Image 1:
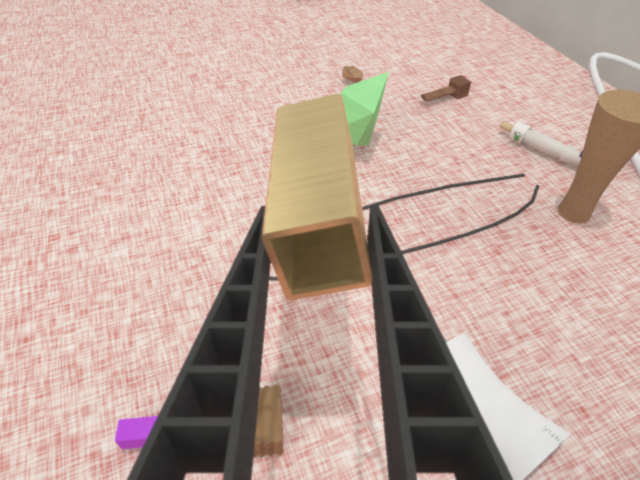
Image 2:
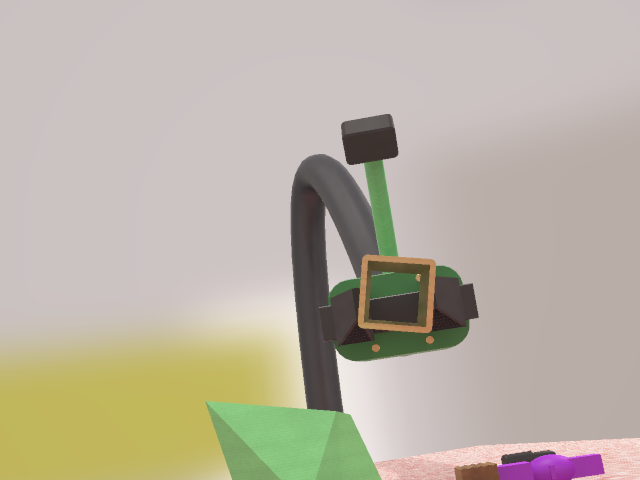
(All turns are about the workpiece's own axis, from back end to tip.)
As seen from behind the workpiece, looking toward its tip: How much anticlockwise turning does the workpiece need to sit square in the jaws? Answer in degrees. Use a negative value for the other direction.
-13.2
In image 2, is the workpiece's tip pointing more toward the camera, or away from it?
Toward
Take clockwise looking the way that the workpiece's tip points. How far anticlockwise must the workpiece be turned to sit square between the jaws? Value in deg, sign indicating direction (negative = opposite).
-13.2
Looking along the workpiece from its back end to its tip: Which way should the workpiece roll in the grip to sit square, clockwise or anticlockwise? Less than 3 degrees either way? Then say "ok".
Clockwise
